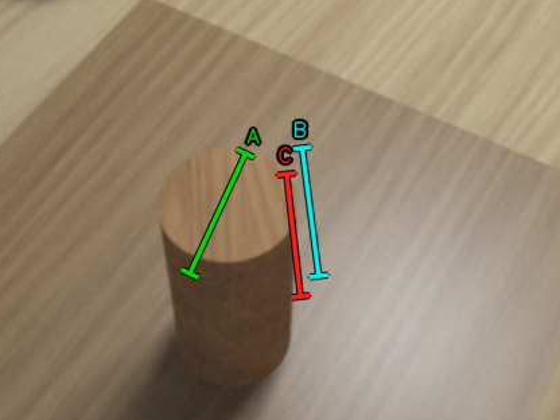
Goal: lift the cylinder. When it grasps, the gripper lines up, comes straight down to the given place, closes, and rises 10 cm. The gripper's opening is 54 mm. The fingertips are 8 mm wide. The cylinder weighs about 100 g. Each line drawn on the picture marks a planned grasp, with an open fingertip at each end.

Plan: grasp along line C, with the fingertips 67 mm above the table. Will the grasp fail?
Yes
